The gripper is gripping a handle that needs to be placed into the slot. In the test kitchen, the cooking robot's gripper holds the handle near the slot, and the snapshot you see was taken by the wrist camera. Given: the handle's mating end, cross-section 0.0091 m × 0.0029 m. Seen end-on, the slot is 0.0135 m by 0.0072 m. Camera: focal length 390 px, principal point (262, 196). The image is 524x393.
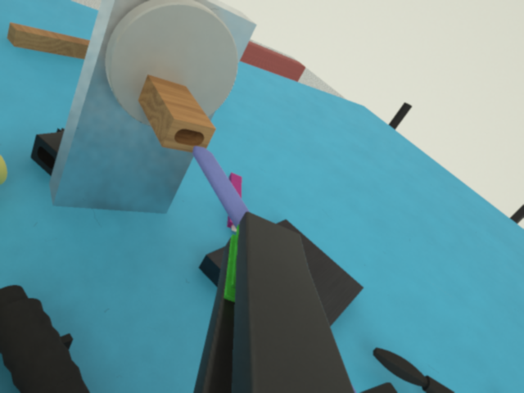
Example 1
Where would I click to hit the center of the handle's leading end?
(199, 148)
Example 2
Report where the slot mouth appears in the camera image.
(189, 137)
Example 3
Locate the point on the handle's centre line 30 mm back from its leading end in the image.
(228, 195)
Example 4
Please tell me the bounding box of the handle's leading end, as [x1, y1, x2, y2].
[193, 146, 205, 151]
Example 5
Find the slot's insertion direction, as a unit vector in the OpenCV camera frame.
[-0.45, -0.64, 0.63]
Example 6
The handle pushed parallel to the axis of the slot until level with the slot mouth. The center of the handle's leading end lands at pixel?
(192, 137)
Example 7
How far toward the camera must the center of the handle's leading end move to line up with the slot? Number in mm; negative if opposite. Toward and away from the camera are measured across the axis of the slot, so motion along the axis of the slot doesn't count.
0.6
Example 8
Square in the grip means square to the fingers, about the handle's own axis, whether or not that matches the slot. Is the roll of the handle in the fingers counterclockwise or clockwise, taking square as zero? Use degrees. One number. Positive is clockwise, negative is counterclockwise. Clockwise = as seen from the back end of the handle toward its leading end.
0
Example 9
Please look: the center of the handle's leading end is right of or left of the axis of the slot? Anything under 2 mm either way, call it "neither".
neither
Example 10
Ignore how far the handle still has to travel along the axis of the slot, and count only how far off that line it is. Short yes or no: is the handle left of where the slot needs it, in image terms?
No
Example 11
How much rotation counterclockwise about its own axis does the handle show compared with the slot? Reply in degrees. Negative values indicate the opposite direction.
0
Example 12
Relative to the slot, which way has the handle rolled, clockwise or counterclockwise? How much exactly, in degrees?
0 degrees
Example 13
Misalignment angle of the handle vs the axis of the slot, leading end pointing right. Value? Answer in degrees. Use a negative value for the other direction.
0
